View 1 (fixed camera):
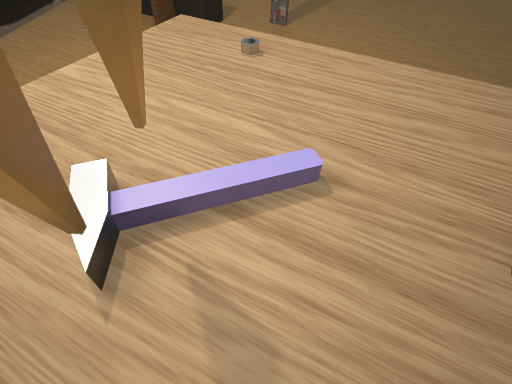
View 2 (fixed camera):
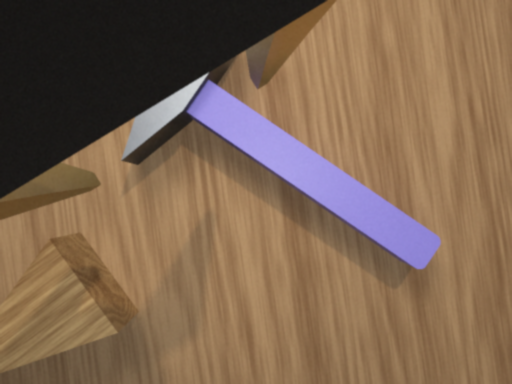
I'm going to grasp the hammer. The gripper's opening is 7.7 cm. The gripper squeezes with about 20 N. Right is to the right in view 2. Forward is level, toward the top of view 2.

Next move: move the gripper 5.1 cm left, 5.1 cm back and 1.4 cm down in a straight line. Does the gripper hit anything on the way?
No.
